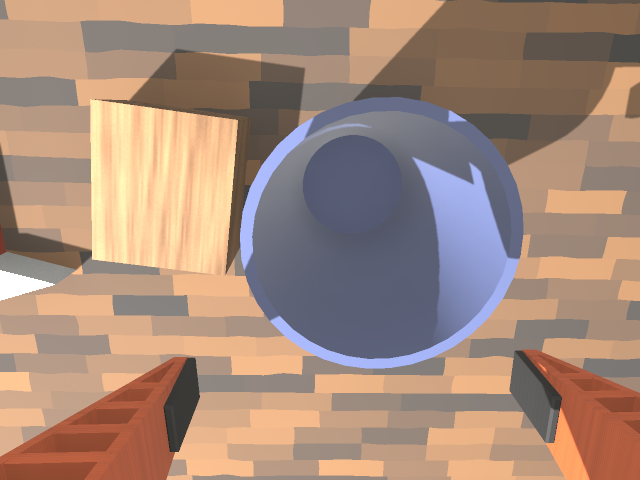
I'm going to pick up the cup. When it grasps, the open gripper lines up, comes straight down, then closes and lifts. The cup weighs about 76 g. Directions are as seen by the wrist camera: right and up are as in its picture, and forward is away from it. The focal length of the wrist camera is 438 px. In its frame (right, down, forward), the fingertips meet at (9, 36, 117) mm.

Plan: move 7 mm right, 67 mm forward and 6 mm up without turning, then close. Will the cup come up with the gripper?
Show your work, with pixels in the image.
Open fingertips: (259, 312) and (458, 308)
Their height above the table: 54 mm
Way in: clear.
The fingers overlap it by 48 mm from their tips.
They only catch its edge, so the first finger pushes it aside.
Answer: No.
